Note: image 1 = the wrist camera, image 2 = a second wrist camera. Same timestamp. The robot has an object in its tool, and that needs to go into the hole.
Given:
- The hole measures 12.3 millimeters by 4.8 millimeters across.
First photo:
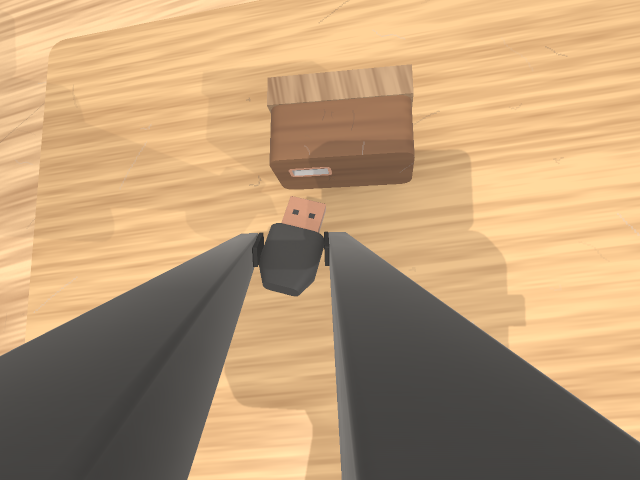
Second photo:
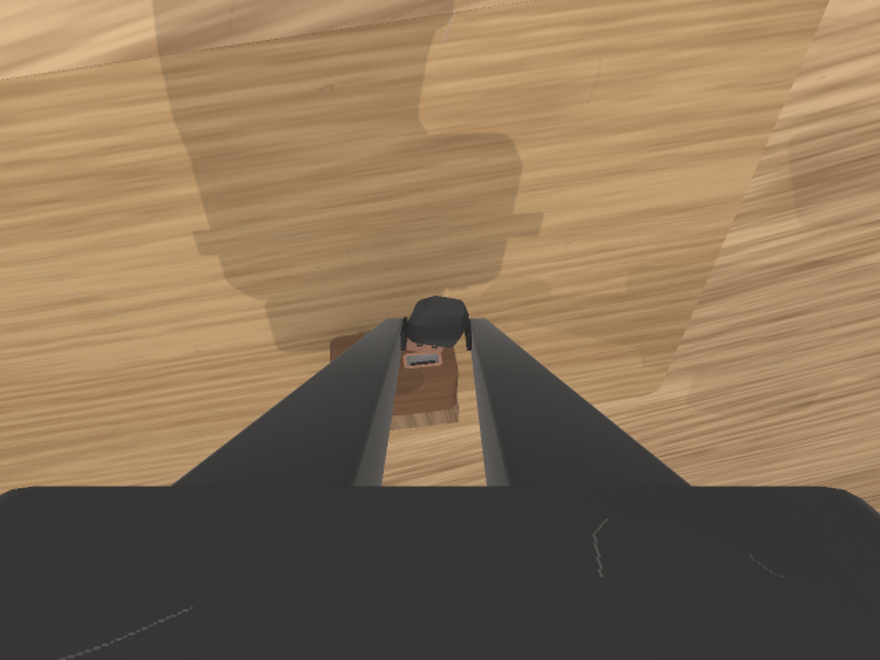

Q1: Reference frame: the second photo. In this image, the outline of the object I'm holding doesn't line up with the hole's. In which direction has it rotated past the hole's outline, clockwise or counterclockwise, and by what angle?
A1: Clockwise, 8°.

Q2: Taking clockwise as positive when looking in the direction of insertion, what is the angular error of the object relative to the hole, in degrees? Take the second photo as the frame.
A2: 8°

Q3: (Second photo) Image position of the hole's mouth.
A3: [422, 359]

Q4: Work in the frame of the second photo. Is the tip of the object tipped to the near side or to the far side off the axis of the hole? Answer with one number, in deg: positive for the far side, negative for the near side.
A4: 14

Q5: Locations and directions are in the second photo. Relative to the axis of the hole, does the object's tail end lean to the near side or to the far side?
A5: near side

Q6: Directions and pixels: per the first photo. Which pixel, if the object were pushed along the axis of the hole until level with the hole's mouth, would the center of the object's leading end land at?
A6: [308, 167]

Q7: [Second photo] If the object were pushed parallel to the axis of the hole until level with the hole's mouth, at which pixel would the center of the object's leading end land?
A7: [423, 367]

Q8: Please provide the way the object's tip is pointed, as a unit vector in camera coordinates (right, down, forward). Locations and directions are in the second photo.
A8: [-0.26, 0.43, 0.86]

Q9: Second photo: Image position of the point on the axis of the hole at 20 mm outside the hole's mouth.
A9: [422, 325]

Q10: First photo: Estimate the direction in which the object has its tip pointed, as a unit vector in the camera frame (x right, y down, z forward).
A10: [0.25, -0.86, 0.45]

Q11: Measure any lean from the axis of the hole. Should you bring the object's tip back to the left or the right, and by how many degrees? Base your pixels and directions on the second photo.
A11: The right, 14°

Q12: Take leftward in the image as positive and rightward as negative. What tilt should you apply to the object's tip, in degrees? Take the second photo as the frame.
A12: -14°

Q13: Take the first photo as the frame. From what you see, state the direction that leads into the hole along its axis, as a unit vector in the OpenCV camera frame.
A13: [0.00, -0.97, 0.25]

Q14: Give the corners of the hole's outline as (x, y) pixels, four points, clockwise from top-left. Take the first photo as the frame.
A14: [291, 170], [327, 168], [329, 173], [294, 175]

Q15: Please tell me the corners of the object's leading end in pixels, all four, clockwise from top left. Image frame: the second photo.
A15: [407, 339], [439, 343], [439, 355], [406, 350]

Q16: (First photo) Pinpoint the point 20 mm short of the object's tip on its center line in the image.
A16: [291, 256]

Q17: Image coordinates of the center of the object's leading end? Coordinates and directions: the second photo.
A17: [423, 347]

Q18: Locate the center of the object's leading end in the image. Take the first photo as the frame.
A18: [308, 203]

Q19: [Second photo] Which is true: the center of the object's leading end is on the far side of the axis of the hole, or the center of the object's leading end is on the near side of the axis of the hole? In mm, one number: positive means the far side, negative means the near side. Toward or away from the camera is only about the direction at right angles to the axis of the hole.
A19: -3.8

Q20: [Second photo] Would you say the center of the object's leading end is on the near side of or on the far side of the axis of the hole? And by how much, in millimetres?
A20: near side, 3.8 mm

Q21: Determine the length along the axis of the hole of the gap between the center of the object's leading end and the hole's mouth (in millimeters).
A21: 12.6 mm

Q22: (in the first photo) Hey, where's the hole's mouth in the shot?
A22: [310, 172]
